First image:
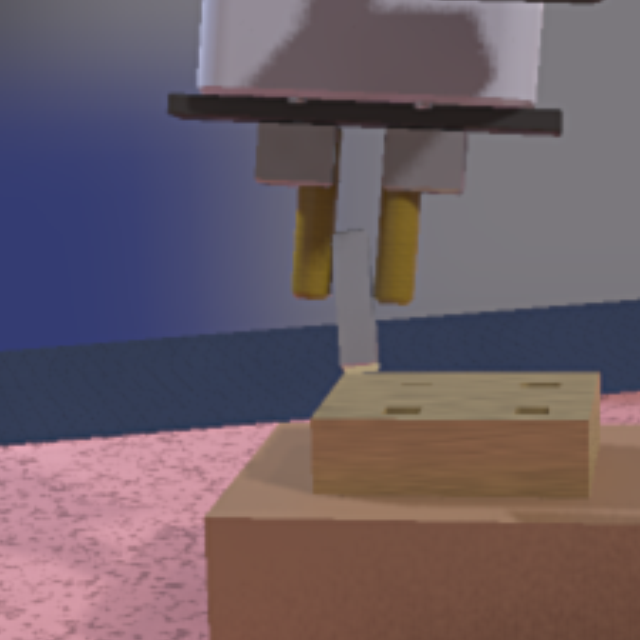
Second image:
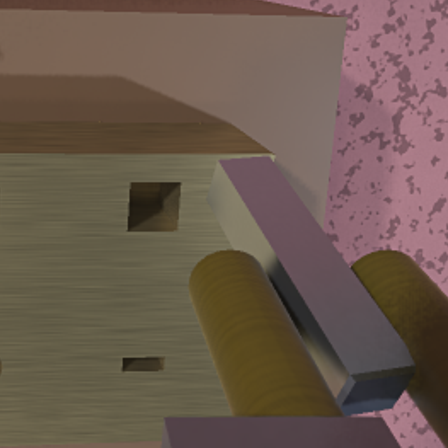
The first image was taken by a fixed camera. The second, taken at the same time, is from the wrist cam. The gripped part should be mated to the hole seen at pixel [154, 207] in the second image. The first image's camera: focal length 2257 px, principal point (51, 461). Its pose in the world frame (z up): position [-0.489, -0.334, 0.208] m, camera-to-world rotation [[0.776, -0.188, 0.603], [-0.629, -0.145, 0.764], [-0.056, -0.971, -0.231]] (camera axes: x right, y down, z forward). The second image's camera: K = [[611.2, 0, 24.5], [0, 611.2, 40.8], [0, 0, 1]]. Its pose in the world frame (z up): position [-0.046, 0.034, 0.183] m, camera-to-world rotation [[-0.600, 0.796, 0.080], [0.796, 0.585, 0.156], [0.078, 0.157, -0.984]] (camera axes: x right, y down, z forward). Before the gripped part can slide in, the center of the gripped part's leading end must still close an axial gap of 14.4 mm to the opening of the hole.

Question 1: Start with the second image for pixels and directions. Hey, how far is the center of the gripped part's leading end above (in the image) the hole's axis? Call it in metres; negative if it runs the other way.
0.0120
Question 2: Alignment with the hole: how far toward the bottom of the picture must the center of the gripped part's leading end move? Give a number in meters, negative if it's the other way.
0.0120
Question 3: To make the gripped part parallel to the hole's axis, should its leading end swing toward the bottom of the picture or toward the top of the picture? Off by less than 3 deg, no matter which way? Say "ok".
Down
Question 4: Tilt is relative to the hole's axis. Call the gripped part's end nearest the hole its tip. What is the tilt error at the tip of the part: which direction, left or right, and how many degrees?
Left, 5°
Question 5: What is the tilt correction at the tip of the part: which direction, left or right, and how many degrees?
Right, 5°
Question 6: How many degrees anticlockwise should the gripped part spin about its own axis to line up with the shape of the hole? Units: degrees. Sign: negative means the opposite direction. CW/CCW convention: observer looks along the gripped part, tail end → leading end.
-2
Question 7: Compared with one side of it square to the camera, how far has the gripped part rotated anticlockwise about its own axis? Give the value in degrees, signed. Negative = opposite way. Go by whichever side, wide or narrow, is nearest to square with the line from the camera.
-35
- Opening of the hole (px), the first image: (402, 410)
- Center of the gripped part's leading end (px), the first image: (360, 369)
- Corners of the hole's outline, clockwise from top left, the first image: (386, 406), (422, 406), (418, 414), (381, 414)
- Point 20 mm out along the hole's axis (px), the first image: (400, 340)
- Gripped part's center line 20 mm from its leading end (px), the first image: (355, 298)
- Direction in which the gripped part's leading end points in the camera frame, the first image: [0.05, 0.98, -0.18]
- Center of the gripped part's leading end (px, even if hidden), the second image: (235, 175)
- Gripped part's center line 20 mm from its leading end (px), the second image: (295, 270)
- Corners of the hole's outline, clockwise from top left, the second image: (130, 182), (181, 182), (177, 231), (127, 231)
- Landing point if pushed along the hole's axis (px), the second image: (205, 148)
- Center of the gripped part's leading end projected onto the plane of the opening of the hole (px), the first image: (361, 420)
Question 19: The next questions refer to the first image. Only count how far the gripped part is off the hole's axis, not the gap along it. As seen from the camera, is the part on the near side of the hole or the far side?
near
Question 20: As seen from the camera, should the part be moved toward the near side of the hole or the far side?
far
